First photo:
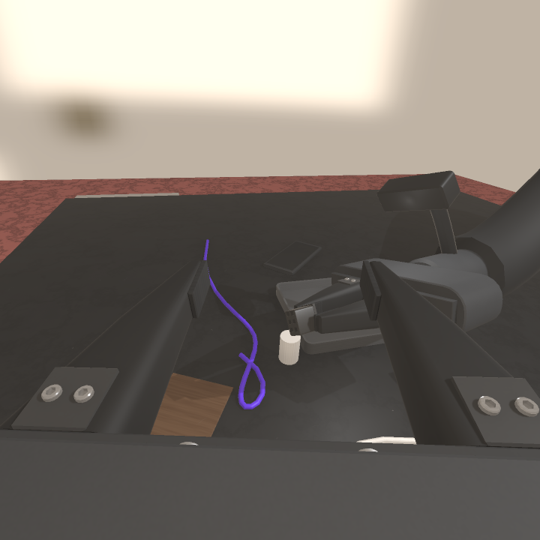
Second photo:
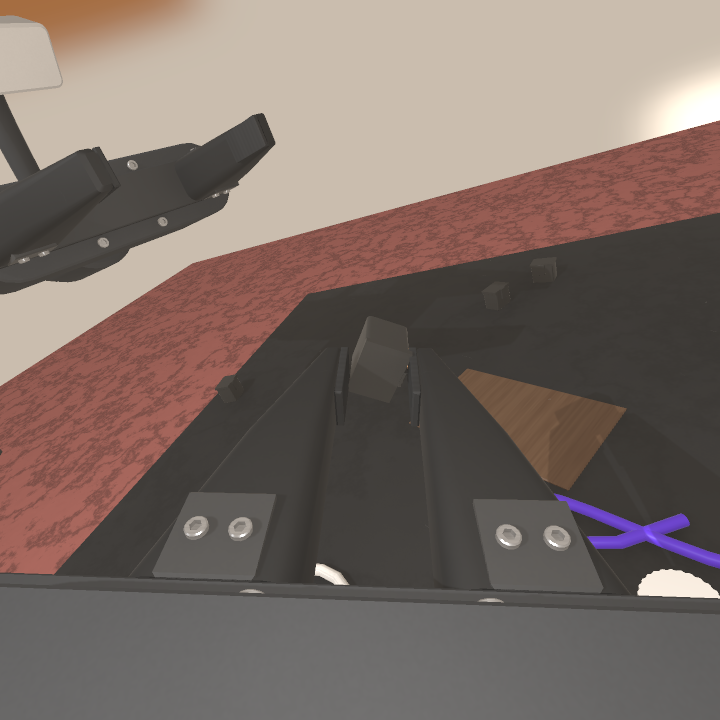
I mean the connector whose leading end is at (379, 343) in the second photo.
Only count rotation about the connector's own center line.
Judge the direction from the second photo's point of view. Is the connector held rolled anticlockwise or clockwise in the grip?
Clockwise

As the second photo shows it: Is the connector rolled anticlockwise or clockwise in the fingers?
Clockwise

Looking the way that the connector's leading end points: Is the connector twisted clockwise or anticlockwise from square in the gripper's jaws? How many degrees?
Clockwise, 20°

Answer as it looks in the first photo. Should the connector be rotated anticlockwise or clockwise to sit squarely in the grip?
Clockwise
